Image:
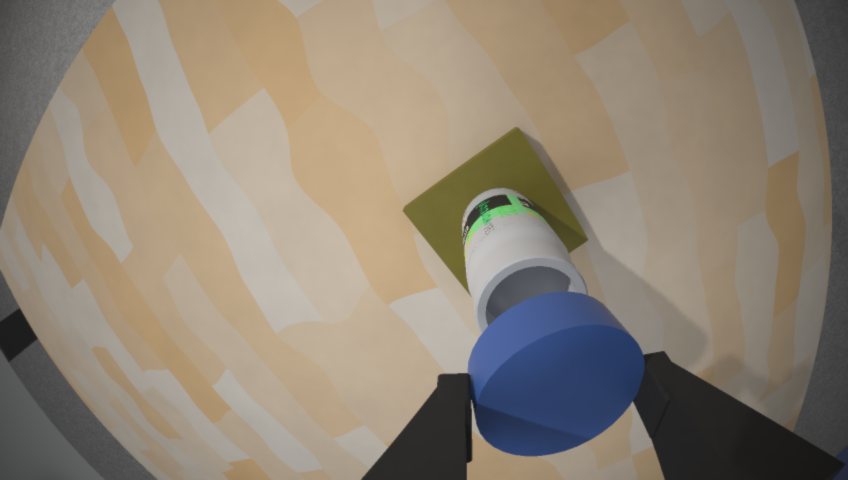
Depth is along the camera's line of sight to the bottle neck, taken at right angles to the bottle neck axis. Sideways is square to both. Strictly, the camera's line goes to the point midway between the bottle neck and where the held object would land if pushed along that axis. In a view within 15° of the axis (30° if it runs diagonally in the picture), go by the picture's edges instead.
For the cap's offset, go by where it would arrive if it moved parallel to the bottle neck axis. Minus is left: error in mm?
-1.8 mm
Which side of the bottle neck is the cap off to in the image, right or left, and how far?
Left, 1.8 mm
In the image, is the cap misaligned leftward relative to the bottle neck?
Yes
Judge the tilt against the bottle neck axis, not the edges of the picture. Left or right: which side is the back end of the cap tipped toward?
Right
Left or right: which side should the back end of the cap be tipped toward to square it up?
Left
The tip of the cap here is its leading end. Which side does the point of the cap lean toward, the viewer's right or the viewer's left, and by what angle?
The viewer's left, 5°
